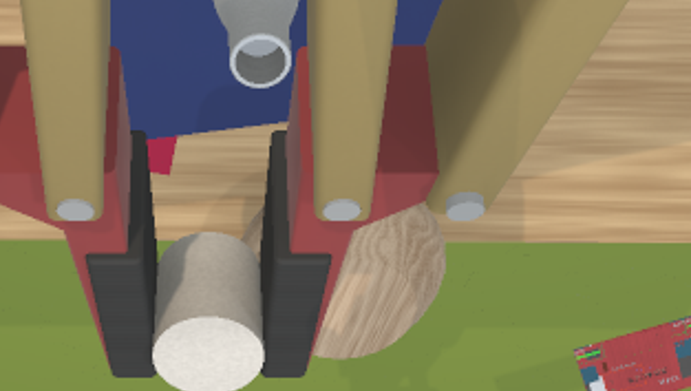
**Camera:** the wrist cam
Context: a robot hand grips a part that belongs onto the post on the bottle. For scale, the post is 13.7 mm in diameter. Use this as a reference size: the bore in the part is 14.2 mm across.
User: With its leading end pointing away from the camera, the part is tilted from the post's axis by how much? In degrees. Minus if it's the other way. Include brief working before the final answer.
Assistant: Leading end at (208, 271)
20 mm back along its center line: (208, 351)
If it were straight, that would be at (208, 354)
The difference has a component of 3.0 px toward the camera
At about 4.15 px/mm, that's 3.0 / 4.15 = 0.7 mm
Its tail end leans asin(0.7 / 20) = 2° that way, so its leading end points away from the camera
So: 2

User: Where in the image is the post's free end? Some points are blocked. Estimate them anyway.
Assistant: (260, 62)

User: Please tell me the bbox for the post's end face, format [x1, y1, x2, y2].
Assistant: [229, 34, 291, 88]

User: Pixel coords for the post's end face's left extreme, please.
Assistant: (229, 63)

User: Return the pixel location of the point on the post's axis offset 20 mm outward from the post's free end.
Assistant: (263, 115)

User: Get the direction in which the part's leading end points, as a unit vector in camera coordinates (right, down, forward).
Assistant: [0.00, -0.70, 0.71]

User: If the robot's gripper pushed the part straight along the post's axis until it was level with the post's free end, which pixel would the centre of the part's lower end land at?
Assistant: (208, 66)
